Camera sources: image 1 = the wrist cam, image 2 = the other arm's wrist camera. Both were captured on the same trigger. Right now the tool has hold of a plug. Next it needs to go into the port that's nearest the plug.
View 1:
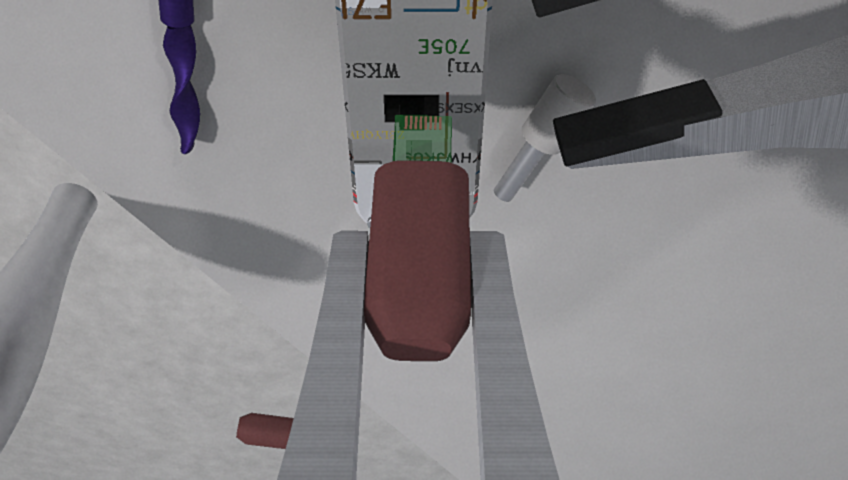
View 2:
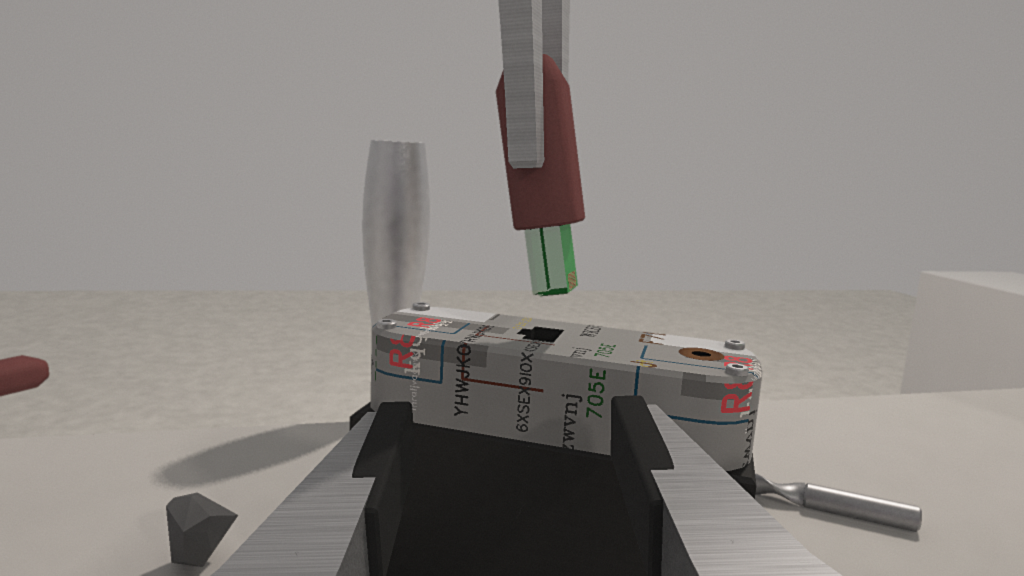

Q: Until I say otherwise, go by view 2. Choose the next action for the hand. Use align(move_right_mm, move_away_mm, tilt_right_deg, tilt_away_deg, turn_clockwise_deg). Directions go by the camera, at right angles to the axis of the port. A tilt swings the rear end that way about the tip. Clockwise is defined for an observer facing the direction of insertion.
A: align(-2.8, 3.2, 11, -4, 0)
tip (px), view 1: x=423, y=125
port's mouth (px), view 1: x=411, y=108
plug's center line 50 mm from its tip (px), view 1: x=416, y=345
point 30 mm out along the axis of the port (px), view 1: x=410, y=198
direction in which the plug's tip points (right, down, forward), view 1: [0.02, -0.84, 0.55]
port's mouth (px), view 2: x=543, y=334
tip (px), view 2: x=558, y=291
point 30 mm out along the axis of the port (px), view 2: x=552, y=205
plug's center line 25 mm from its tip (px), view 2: x=544, y=180
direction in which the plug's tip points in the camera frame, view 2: [0.13, 0.98, 0.11]
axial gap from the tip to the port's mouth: 11.1 mm
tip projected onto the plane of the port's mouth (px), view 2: x=555, y=338
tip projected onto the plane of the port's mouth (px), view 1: x=423, y=95
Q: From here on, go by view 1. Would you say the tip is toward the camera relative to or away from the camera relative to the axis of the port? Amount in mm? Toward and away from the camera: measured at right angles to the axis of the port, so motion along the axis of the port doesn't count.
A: toward, 3.4 mm
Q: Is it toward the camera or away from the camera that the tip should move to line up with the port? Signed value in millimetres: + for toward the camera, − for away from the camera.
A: -3.4
